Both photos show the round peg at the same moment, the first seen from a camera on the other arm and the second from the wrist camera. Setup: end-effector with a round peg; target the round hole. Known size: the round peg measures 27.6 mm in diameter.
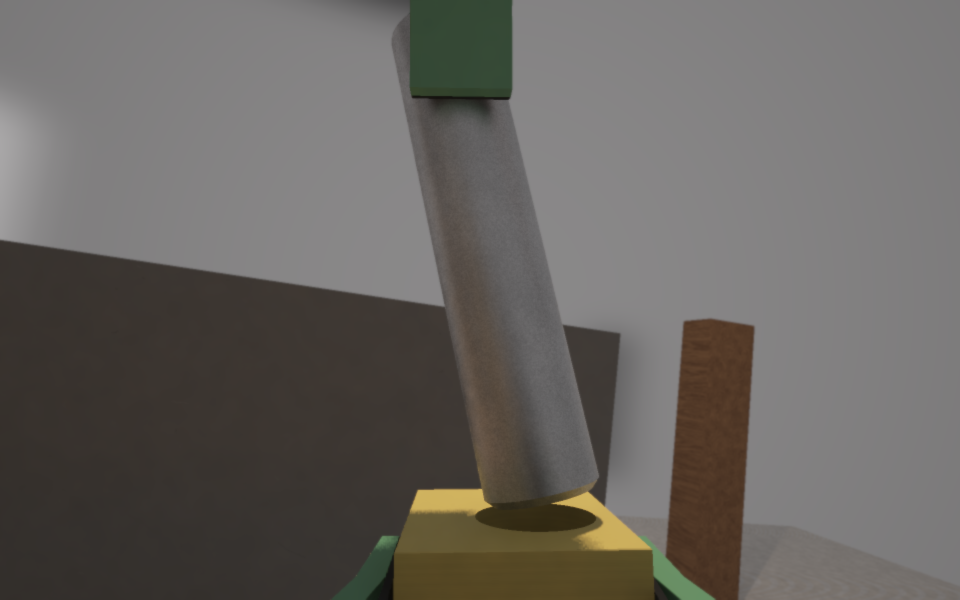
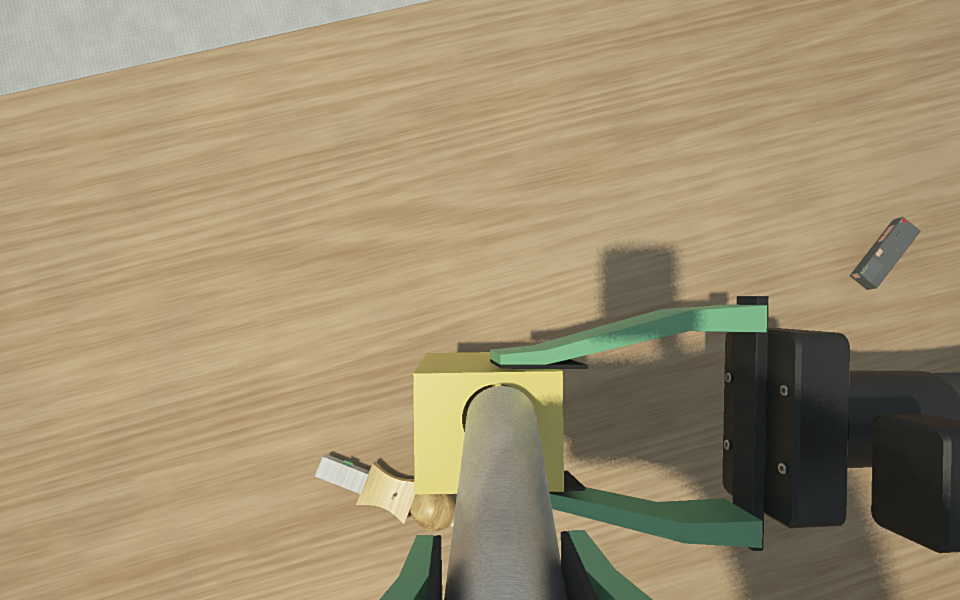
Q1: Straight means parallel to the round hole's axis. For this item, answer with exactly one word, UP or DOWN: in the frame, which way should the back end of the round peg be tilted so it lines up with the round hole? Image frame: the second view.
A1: UP
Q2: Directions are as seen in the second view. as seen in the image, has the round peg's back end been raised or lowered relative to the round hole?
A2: it's been lowered.
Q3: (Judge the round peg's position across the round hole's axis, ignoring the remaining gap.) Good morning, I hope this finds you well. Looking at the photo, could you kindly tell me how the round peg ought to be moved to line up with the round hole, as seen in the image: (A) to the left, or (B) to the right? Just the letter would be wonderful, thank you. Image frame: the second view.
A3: A
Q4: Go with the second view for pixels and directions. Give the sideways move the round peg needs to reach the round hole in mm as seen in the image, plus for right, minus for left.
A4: -2 mm
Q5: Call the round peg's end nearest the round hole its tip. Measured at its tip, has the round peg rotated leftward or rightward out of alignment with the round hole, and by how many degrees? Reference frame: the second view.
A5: Rightward, 3.3°
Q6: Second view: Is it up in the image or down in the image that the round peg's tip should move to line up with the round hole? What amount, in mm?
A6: Down, 2 mm
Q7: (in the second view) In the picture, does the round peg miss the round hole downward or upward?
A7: It misses upward in the picture.
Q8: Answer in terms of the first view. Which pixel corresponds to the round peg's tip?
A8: (543, 496)
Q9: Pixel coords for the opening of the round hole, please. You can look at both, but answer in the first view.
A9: (535, 515)
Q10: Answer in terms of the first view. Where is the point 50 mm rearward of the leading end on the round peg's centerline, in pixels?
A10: (498, 292)
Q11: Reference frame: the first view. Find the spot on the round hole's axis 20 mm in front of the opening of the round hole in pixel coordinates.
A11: (533, 429)
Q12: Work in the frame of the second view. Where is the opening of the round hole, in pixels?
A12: (496, 418)
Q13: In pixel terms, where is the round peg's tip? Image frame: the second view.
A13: (501, 416)
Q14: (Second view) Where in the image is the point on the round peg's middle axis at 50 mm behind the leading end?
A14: (502, 481)
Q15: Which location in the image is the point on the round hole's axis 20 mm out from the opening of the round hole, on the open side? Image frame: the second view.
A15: (500, 430)
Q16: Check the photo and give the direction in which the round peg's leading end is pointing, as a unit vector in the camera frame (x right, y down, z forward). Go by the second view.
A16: [0.03, -0.21, 0.98]
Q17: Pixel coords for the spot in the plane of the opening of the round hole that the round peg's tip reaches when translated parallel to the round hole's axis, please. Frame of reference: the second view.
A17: (500, 414)
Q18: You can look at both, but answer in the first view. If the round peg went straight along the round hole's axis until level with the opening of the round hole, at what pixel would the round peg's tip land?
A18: (543, 517)
